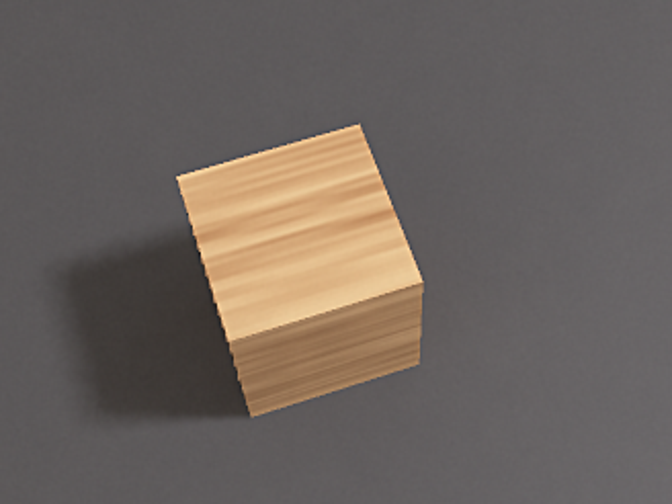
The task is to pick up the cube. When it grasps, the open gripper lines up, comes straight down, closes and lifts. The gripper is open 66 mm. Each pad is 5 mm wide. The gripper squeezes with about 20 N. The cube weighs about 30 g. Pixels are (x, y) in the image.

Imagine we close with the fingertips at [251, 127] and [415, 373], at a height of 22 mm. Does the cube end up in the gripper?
Yes.
